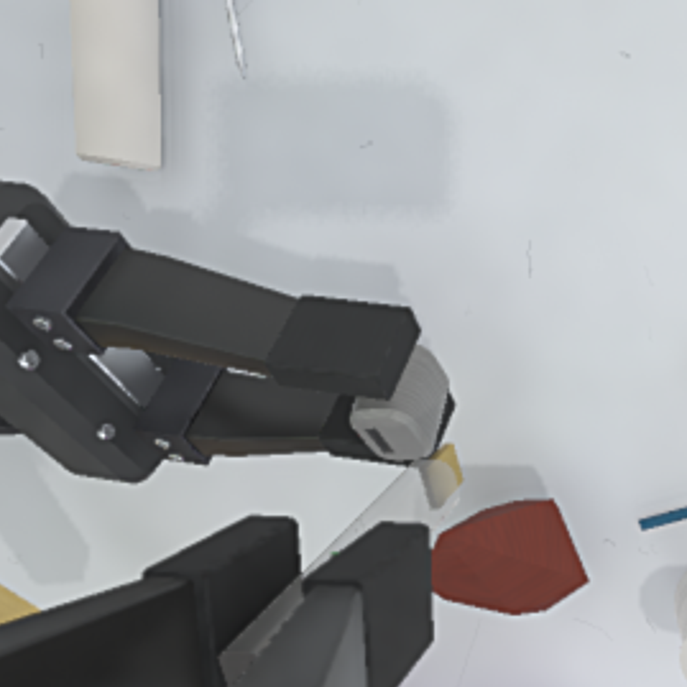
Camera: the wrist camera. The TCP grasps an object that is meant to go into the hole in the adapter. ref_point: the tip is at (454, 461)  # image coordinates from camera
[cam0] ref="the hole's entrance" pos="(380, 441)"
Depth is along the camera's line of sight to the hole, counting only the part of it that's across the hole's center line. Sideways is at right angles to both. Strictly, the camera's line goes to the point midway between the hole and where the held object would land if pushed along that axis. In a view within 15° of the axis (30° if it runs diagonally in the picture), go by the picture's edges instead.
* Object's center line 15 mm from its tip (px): (427, 491)
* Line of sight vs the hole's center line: 58°
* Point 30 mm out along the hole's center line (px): (352, 536)
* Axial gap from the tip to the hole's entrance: 19.9 mm
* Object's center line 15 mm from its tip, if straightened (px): (442, 514)
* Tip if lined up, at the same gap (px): (361, 503)
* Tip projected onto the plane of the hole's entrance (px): (470, 396)
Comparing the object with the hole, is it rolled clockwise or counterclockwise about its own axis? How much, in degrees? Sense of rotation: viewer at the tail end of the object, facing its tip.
1° counterclockwise
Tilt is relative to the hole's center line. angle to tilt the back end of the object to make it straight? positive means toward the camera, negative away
-23°
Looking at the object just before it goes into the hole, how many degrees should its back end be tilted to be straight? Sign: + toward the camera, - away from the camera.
-23°
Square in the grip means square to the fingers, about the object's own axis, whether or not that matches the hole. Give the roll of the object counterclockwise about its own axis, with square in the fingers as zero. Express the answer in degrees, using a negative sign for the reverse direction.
+9
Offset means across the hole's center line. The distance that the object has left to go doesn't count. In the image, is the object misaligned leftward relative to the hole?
No
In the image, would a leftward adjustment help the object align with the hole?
Yes
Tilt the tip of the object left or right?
Left
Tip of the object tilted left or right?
Right
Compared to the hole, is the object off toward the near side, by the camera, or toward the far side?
Toward the near side, 32.0 mm.
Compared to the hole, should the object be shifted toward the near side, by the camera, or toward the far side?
Toward the far side, 32.0 mm.
